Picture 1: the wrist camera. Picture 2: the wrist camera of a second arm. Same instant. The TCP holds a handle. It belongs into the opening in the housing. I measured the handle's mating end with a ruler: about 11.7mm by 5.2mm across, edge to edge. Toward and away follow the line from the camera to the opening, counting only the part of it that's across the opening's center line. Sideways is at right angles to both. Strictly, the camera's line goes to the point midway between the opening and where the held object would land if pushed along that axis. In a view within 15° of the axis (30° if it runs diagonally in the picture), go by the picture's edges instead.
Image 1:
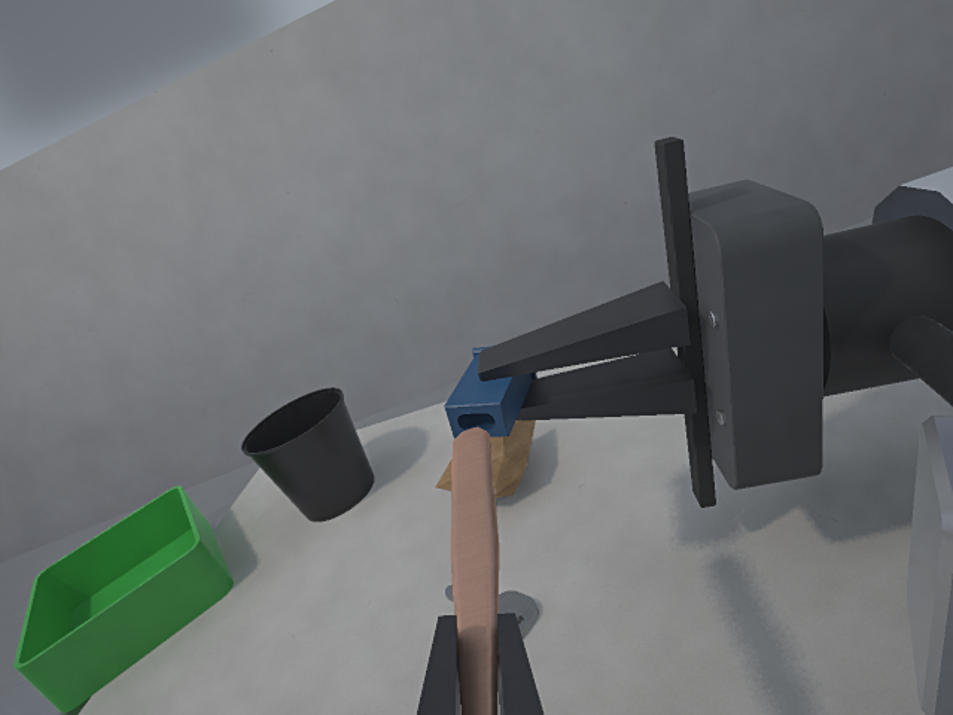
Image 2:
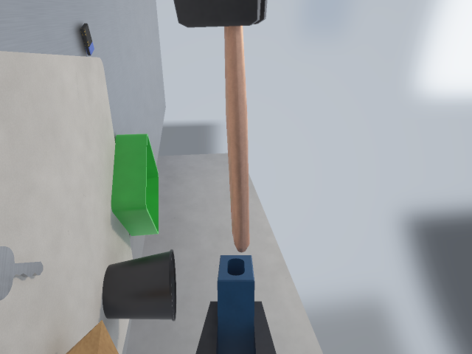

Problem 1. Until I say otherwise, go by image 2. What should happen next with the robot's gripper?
Tilt the handle's tail end 18° away from the viewer, pivoting on its leading end. Twist it 7° clockwise, as seen from its tail end. Shift the handle 1.8 mm to the left and 1.5 mm away from the viewer. Then slide it straight in.
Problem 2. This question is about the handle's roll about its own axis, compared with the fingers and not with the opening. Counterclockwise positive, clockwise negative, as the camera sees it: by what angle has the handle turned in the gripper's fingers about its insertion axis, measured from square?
20°
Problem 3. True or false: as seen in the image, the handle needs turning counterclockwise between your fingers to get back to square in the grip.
False
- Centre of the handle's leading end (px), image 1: (471, 433)
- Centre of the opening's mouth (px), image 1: (476, 421)
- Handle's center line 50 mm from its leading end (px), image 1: (475, 558)
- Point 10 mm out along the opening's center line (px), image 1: (466, 440)
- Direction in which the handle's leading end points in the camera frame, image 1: [-0.03, -0.45, 0.89]
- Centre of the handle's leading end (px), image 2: (240, 245)
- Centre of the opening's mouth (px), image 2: (235, 266)
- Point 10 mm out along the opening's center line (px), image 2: (235, 241)
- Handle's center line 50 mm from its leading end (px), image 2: (236, 106)
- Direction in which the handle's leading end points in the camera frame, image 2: [0.03, 0.87, 0.49]
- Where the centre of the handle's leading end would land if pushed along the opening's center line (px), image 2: (240, 268)
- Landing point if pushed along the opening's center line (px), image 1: (479, 417)
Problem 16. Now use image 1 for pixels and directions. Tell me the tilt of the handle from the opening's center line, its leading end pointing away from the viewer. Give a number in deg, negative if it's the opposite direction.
9
